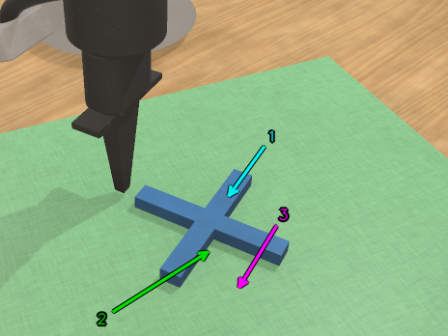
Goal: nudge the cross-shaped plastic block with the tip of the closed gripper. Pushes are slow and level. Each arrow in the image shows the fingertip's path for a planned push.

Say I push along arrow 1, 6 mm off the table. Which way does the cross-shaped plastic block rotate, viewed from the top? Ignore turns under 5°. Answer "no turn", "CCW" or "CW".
no turn

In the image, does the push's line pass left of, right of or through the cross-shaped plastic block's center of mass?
Through it

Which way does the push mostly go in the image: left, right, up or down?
down

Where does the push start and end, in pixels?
From [263, 147] to [229, 195]
